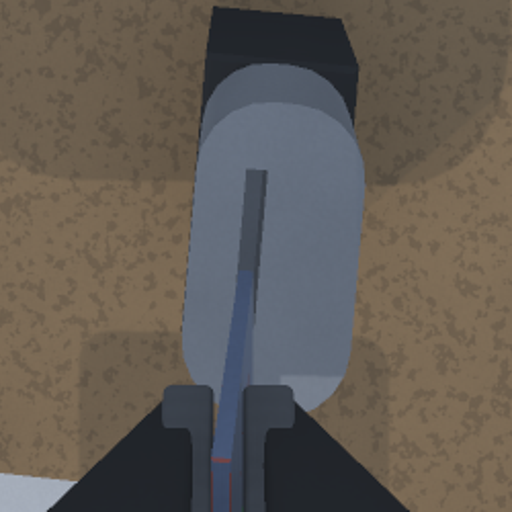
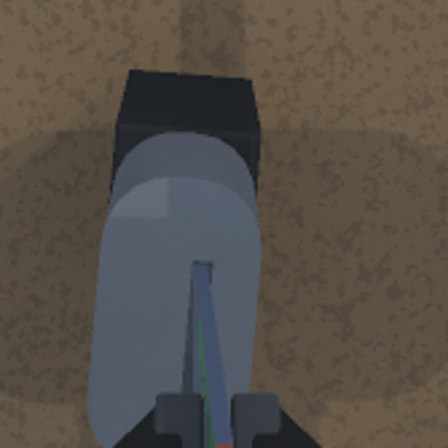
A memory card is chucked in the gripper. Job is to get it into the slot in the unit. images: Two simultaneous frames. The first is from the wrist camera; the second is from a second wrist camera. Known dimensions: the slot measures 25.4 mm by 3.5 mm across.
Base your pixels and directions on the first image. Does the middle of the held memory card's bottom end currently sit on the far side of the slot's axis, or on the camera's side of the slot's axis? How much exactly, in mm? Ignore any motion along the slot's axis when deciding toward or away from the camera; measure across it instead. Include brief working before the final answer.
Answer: The first image: leading end at [246, 353], slot at [250, 248]
The second image: leading end at [200, 342], slot at [196, 335]
Let g be the gap along the axis, d the offset away from the first image's camera, and s the offset to the right in the first image
s ≈ -0.6 mm
In the first image it looks 13.0 mm out along the axis: 0.52 g + 0.86 d = 13.0
In the second image it looks 0.9 mm out along the axis: 0.58 g - 0.81 d = 0.9
Solving: g = 12.3 mm, d = 7.7 mm
Answer: 7.7 mm to the far side

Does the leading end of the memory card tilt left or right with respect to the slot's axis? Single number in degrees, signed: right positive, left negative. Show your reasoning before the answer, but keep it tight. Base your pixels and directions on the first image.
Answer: Leading end at [246, 353]
20 mm back along its center line: [232, 475]
If it were straight, that would be at [245, 476]
The difference has a component of 13.5 px left
At about 8.36 px/mm, that's 13.5 / 8.36 = 1.6 mm
Its tail end leans asin(1.6 / 20) = 5° that way, so its leading end points right
Answer: 5

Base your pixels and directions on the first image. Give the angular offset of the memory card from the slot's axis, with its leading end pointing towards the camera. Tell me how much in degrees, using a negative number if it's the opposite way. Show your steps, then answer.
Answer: If it were straight, the memory card would be seen about 36° from end-on
It's seen about 36° from end-on
Its tail end leans 36 - 36 = 0°
Answer: 0

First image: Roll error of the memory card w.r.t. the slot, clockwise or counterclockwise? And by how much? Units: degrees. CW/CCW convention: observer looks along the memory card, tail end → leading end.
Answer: 5° counterclockwise

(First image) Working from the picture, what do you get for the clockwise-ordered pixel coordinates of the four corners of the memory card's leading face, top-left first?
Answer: [238, 269], [253, 270], [253, 437], [238, 436]

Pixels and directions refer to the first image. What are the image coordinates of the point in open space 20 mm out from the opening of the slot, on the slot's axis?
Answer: [250, 338]

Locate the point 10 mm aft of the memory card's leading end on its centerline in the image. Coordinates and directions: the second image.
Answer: [206, 395]

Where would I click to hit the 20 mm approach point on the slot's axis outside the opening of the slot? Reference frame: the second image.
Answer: [196, 436]

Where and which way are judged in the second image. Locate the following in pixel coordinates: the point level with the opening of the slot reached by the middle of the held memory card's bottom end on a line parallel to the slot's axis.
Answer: [200, 290]

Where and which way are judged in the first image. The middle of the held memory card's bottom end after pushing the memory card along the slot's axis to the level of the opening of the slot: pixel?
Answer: [246, 296]

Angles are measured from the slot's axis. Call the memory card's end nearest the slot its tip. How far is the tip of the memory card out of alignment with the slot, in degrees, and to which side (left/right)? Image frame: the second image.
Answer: 5 degrees, left
